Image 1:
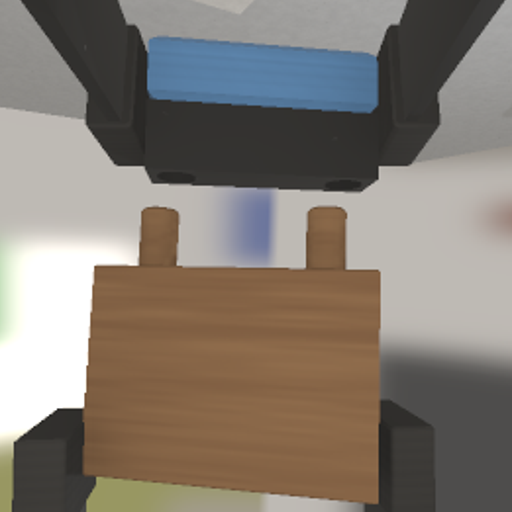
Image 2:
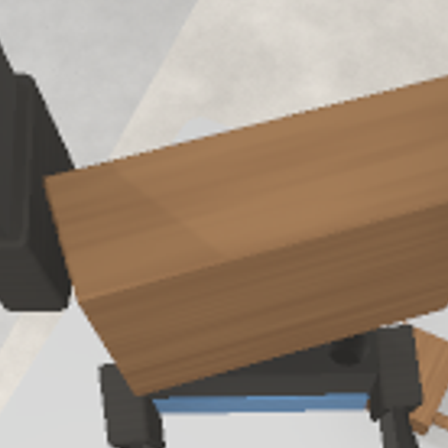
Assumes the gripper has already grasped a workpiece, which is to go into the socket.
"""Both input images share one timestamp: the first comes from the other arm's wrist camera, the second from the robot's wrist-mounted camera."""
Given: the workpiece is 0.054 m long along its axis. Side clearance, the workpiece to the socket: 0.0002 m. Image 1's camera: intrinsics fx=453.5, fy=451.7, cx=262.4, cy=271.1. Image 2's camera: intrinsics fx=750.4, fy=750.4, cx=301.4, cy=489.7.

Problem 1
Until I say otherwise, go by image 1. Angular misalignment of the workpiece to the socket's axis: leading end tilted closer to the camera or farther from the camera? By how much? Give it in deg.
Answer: Farther, 1.7°
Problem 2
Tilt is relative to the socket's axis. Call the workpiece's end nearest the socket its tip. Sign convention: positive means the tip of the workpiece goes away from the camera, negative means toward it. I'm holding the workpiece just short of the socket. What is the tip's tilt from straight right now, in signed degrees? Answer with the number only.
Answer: 1.7
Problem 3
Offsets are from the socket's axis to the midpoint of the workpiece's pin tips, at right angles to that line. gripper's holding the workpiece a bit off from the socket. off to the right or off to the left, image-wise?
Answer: to the left
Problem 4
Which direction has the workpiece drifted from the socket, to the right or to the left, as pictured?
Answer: It has drifted to the left.
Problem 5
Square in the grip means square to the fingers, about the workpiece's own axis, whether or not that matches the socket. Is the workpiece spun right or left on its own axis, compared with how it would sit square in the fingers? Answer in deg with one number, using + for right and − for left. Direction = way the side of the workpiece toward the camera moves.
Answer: -15.6
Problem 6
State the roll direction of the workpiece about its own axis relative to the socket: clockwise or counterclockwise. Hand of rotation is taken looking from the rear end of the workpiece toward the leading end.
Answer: Counterclockwise
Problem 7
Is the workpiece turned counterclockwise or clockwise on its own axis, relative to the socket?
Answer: Counterclockwise
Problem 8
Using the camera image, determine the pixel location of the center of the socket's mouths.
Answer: (261, 181)
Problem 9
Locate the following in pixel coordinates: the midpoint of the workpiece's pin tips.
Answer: (241, 210)
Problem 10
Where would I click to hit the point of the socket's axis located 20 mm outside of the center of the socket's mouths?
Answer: (259, 275)
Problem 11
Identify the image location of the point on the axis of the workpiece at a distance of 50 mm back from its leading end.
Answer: (231, 456)
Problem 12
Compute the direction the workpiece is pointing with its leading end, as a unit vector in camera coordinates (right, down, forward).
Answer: [0.04, -0.99, 0.10]
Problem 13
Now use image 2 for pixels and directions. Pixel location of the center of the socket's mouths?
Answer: (258, 347)
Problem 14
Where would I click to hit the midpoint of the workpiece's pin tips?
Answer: (279, 336)
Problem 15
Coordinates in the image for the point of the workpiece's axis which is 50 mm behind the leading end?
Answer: (286, 194)
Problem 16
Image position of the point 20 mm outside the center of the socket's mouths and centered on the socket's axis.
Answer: (254, 305)
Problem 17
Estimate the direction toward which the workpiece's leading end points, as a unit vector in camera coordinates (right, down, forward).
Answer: [-0.05, 0.15, 0.99]
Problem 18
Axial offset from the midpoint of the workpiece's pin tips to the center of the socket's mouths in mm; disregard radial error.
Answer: 6.4 mm
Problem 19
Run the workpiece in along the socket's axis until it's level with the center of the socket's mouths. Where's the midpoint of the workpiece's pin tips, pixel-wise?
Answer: (279, 348)
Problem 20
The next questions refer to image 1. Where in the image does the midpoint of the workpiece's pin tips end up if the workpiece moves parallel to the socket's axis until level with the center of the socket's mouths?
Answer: (241, 180)
